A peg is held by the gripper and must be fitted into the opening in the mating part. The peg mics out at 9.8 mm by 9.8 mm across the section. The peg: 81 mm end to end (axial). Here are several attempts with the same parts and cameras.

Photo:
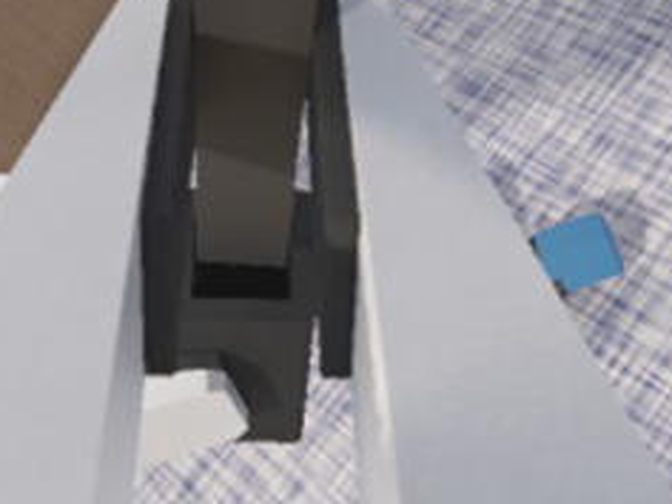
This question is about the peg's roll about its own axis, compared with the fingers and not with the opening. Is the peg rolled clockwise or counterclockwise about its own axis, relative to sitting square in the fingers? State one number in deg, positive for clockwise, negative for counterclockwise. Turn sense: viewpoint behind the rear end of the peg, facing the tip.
+2

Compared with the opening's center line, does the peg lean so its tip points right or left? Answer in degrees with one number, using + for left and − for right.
+1

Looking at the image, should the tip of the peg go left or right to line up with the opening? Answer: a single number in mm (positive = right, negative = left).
-0.1

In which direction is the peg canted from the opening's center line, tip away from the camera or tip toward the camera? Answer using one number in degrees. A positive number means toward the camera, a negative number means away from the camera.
-2

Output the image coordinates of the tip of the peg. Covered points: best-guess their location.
(243, 223)

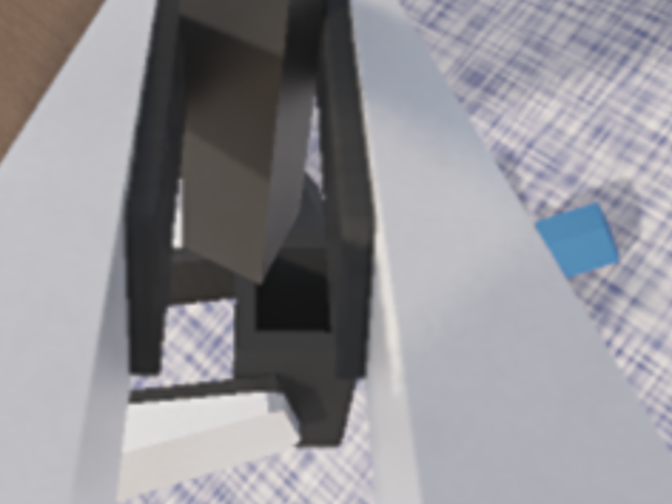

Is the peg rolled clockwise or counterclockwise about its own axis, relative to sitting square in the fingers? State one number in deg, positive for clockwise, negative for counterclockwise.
+26

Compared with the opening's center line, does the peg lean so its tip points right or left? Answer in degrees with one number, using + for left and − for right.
+1

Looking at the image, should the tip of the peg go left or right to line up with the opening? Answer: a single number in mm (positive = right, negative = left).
+7.4

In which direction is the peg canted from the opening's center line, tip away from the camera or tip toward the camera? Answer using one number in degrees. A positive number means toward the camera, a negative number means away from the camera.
+2

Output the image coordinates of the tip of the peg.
(240, 230)

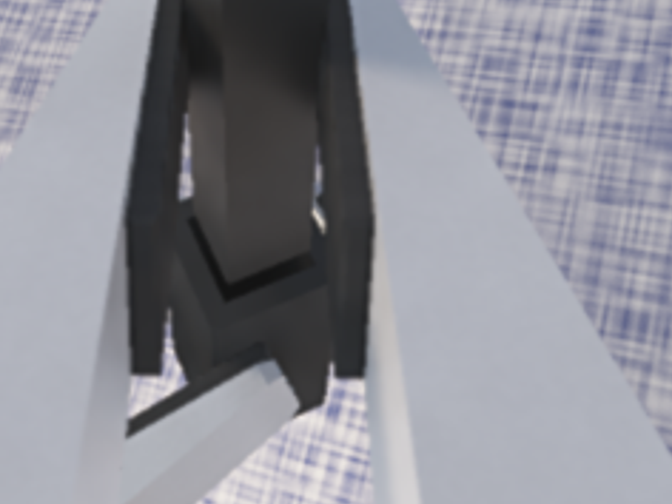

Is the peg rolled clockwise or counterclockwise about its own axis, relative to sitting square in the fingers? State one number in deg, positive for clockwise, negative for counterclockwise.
-25

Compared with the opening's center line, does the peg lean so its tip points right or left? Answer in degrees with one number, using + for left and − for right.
0

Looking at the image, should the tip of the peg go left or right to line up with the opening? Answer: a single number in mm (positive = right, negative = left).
0.0

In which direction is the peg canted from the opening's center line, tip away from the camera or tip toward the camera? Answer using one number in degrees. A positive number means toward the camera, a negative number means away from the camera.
0

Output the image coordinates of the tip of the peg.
(250, 231)

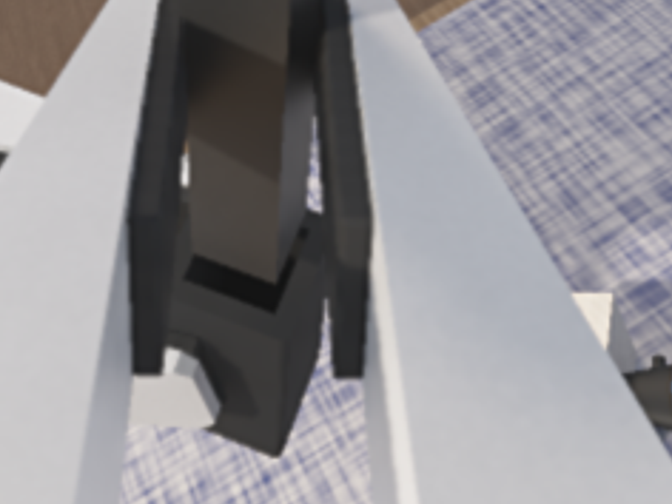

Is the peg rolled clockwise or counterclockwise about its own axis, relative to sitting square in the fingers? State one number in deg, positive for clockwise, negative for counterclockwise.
+21

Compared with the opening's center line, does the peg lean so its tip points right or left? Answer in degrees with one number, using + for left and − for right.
0

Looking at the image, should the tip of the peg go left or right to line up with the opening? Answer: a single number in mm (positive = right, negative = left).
-0.3

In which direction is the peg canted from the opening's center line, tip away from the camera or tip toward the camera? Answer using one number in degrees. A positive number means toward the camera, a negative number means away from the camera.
0

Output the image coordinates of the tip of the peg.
(250, 231)

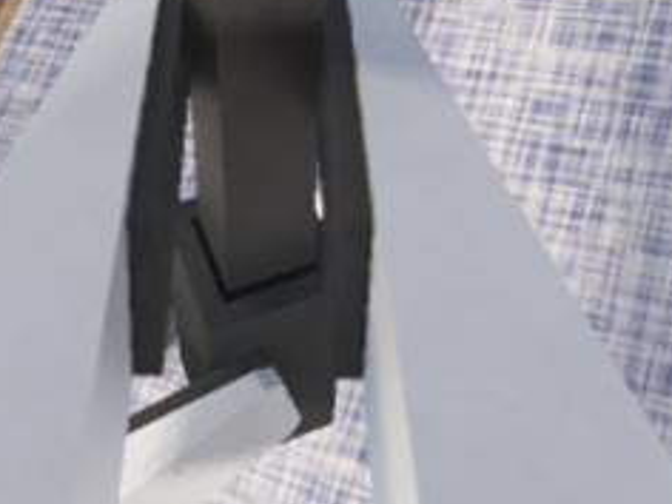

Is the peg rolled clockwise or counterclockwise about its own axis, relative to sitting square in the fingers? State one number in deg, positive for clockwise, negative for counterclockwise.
-21

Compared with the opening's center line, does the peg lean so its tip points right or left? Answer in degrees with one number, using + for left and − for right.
0

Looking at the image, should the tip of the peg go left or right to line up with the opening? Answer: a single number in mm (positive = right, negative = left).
-0.1

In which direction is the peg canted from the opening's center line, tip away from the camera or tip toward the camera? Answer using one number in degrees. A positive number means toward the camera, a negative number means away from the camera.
0

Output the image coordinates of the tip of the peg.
(254, 240)

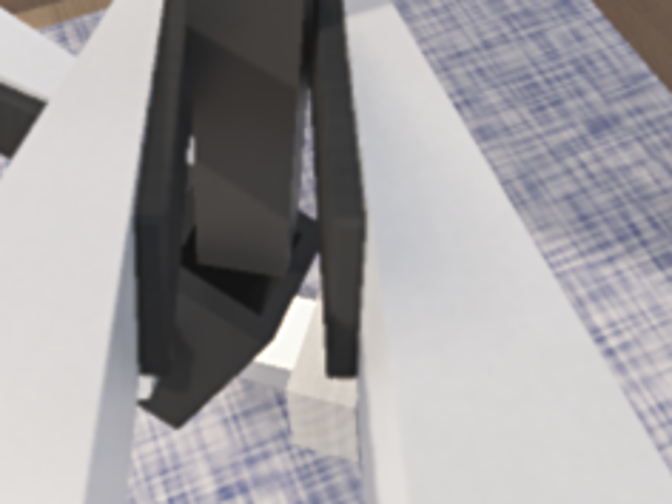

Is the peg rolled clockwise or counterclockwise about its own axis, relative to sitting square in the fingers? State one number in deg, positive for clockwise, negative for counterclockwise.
+9

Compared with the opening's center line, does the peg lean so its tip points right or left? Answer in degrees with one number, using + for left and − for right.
-17

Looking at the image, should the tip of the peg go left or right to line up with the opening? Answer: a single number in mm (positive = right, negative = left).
-0.7

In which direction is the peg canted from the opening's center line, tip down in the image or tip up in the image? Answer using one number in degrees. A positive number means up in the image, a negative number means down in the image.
-6

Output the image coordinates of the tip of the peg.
(249, 231)

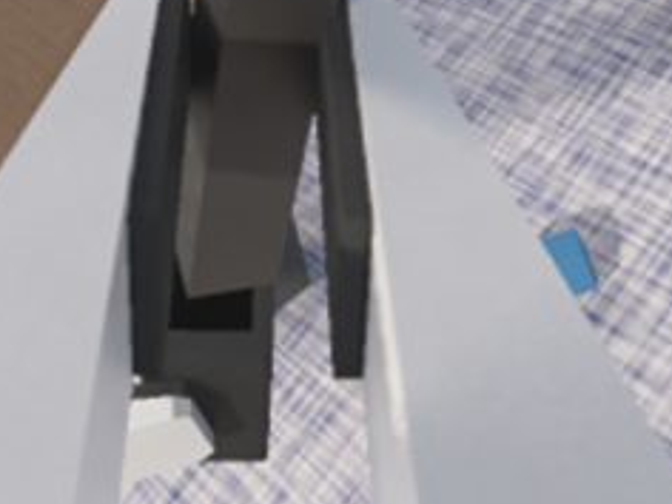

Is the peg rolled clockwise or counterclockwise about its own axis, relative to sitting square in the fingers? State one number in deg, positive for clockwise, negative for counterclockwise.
-15

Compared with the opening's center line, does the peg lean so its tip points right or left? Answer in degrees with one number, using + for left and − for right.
+6

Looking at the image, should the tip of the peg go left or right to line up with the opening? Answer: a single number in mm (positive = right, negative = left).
-1.8

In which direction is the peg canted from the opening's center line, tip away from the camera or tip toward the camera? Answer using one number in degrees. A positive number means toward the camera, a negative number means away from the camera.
+5

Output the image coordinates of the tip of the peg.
(221, 252)

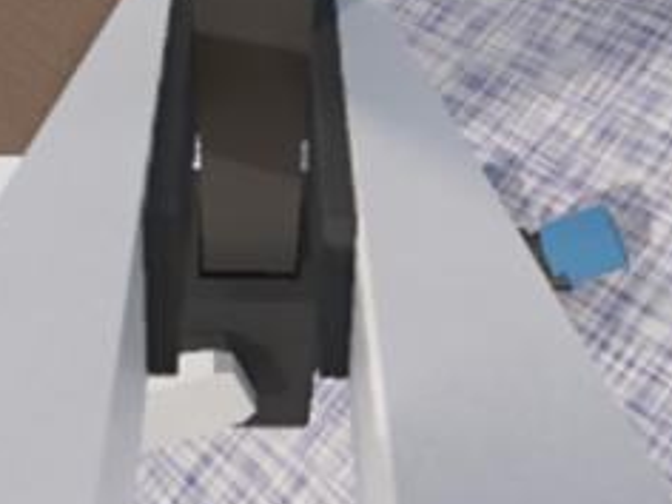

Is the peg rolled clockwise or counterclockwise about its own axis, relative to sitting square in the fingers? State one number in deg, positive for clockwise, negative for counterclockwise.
0

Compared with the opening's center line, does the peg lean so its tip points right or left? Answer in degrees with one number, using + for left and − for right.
0

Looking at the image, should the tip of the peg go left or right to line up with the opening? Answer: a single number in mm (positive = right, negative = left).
0.0

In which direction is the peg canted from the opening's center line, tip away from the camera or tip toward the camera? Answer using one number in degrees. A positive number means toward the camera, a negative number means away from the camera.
0

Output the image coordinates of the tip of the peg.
(250, 231)
